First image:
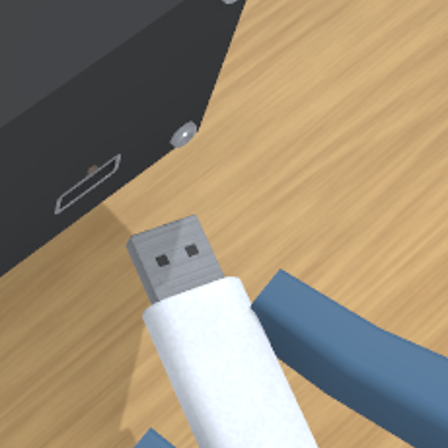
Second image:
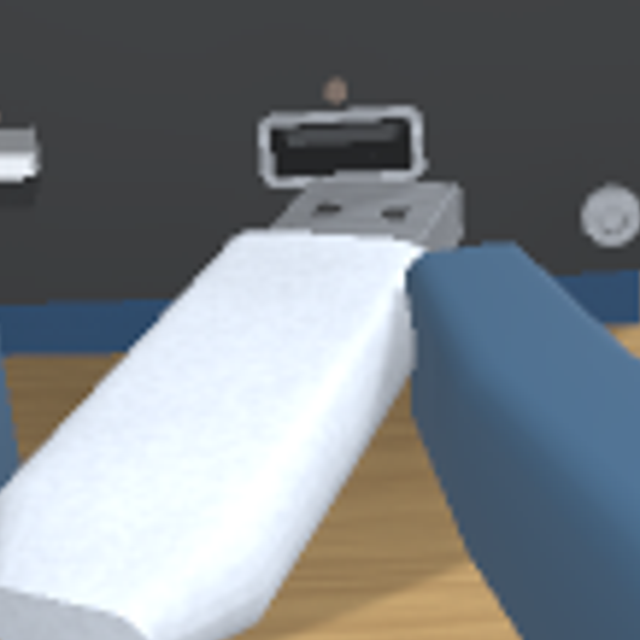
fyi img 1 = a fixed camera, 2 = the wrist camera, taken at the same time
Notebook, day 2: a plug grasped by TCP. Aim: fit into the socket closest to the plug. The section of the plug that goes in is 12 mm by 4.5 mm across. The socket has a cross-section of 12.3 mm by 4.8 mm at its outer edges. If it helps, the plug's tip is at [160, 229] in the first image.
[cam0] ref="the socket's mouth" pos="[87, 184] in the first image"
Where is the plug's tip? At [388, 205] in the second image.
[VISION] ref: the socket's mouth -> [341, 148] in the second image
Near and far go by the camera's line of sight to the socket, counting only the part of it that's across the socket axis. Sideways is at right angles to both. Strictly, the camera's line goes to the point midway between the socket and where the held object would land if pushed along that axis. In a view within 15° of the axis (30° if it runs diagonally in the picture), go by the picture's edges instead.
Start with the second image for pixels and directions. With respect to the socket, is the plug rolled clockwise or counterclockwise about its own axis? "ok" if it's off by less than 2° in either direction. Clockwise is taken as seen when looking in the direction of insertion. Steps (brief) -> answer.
Across its leading end, its midline runs from [316, 201] to [462, 209]
Matched to the socket, that would run from [316, 201] to [462, 209]
So it's rolled about 0°
Answer: ok

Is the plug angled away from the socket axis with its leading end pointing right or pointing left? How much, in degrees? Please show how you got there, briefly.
Leading end at [388, 205]
50 mm back along its center line: [71, 621]
If it were straight, that would be at [360, 556]
The difference has a component of 284.7 px left
At about 20.55 px/mm, that's 284.7 / 20.55 = 13.9 mm
Its tail end leans asin(13.9 / 50) = 16° that way, so its leading end points right
Answer: Right, 16°

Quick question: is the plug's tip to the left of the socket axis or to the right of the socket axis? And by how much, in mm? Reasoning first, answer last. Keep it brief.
Leading end at [388, 205], socket at [341, 148]
Gap along the axis ≈ 13.4 mm
Pushed straight in, it lands at [391, 154]
Its miss has a component of 50.3 px right
Scale that way ≈ 11.54 px/mm
Offset = 50.3 / 11.54 = 4.4 mm
Answer: Right, 4.4 mm

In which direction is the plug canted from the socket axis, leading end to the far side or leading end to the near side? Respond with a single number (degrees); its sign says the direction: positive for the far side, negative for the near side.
-10

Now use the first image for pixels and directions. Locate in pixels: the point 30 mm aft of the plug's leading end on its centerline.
[235, 397]

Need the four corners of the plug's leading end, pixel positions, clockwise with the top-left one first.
[129, 235], [196, 213], [189, 222], [124, 244]

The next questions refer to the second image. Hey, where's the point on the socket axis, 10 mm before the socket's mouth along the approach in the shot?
[335, 184]

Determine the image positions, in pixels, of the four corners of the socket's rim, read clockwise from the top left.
[268, 126], [410, 116], [413, 169], [274, 178]

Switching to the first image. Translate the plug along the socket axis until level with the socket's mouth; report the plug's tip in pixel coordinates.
[106, 172]
